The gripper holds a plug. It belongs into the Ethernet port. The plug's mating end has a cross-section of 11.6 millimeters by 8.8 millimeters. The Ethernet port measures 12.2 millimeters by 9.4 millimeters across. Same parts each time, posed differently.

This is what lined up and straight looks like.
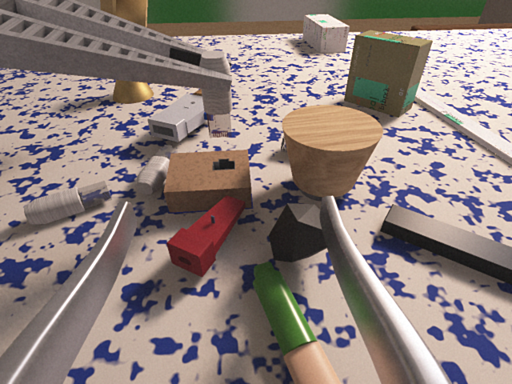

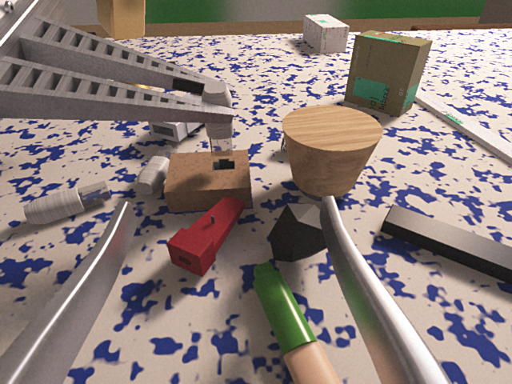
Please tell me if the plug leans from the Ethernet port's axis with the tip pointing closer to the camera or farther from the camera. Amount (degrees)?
Farther, 7.9 deg

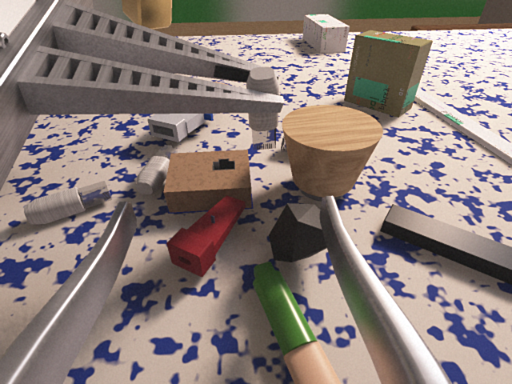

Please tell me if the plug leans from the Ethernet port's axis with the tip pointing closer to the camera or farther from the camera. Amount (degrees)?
Farther, 8.9 deg

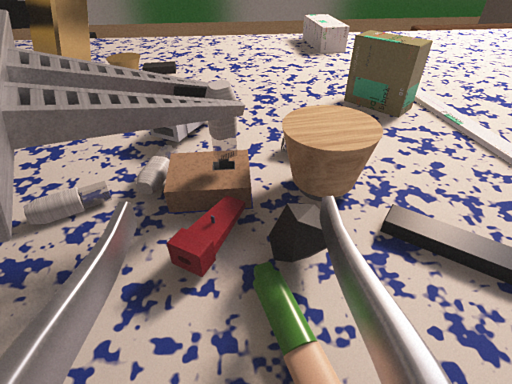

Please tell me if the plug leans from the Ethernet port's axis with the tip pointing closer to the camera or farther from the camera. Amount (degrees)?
Closer, 0.5 deg

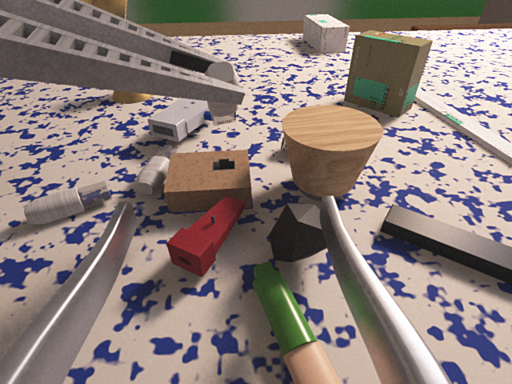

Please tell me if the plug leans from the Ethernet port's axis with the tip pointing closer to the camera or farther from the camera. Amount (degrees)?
Farther, 34.0 deg

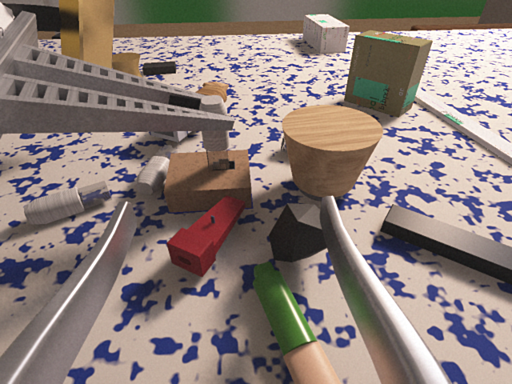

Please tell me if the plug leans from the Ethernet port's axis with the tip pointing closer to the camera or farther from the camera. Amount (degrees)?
0.0 deg

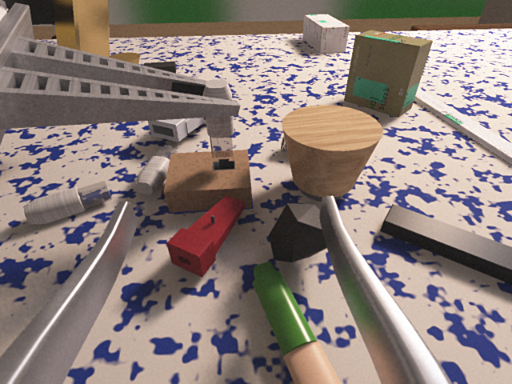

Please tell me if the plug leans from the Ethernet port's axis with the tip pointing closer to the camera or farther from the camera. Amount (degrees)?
Farther, 0.1 deg

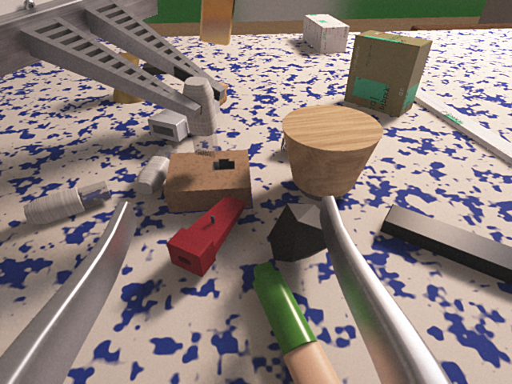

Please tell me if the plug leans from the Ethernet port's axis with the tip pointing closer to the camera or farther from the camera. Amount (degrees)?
Closer, 0.1 deg
